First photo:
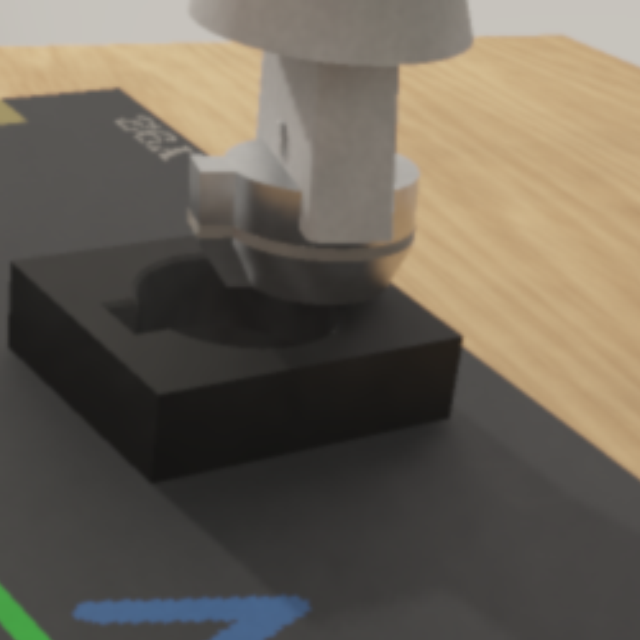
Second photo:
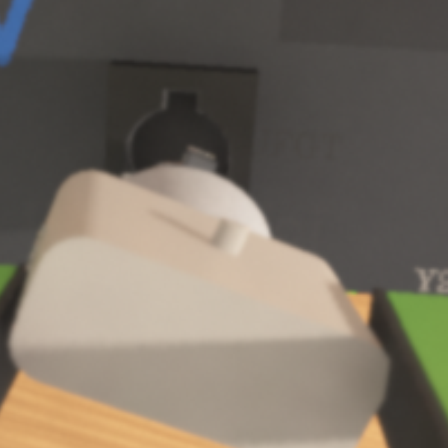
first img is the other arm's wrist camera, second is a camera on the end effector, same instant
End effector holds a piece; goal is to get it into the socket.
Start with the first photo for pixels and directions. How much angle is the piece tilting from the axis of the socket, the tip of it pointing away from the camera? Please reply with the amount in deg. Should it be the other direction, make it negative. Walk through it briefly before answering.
If it were straight, the piece would be seen about 65° from end-on
It's seen about 70° from end-on
Its rear end leans 70 - 65 = 5° away from the camera, so its tip points toward the camera
So: -5

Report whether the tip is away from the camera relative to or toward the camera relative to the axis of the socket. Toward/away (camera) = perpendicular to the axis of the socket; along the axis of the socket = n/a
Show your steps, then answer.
The first photo: tip at (315, 279), socket at (239, 298)
The second photo: tip at (173, 203), socket at (177, 159)
Let g be the gap along the axis, d the offset away from the first photo's camera, and s the offset to the right in the first photo
s ≈ 5.9 mm
In the first photo it looks 2.3 mm out along the axis: 0.9 g + 0.43 d - 0.01 s = 2.3
In the second photo it looks 0.8 mm across the axis (right is positive): 0.9 d - 0.44 s = 0.8
Solving: g = 0.8 mm, d = 3.8 mm
So: away

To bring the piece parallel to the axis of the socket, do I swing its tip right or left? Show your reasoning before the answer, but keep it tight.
Tip at (315, 279)
20 mm back along its center line: (330, 32)
If it were straight, that would be at (345, 41)
The difference has a component of 15.4 px left
At about 13.2 px/mm, that's 15.4 / 13.2 = 1.2 mm
Its rear end leans asin(1.2 / 20) = 3° that way, so its tip points right
So: left

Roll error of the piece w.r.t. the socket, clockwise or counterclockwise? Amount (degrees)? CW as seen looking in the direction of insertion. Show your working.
Across its tip, its midline runs from (234, 280) to (394, 278)
Matched to the socket, that would run from (245, 290) to (382, 269)
So it's rolled about 20° clockwise
So: 20° clockwise

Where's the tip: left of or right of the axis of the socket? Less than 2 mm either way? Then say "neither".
right

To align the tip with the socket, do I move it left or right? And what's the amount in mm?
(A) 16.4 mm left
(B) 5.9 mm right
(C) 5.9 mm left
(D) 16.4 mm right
C
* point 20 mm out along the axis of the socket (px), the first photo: (264, 56)
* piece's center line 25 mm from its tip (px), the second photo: (183, 256)
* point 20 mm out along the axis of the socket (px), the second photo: (170, 191)
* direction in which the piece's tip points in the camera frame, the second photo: [-0.06, -0.35, 0.94]
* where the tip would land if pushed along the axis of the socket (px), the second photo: (173, 202)
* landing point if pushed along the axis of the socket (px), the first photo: (314, 288)

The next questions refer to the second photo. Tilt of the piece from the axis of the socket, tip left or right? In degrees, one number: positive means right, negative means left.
-6

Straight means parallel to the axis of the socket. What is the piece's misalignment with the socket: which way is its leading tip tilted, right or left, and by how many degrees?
Left, 6 degrees
